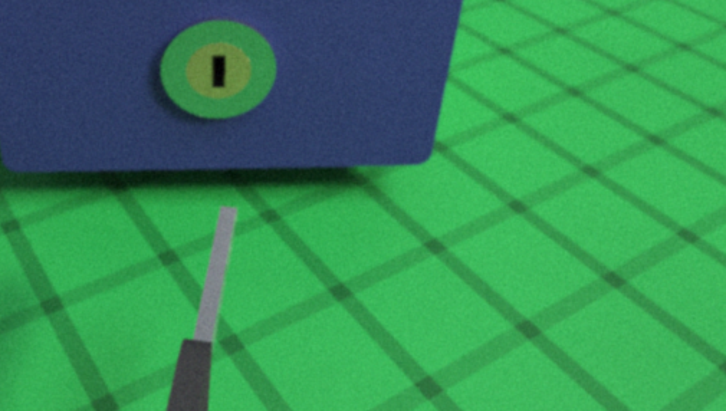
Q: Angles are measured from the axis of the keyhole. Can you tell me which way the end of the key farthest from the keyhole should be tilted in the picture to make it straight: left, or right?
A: Right
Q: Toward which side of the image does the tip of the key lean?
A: Right
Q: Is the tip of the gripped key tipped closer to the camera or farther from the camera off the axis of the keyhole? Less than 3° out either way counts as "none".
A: none
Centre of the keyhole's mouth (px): [218, 71]
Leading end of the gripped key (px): [229, 212]
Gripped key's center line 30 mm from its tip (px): [200, 364]
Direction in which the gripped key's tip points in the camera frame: [0.13, -0.54, 0.83]
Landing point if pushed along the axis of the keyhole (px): [218, 71]
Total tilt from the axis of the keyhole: 10.5°
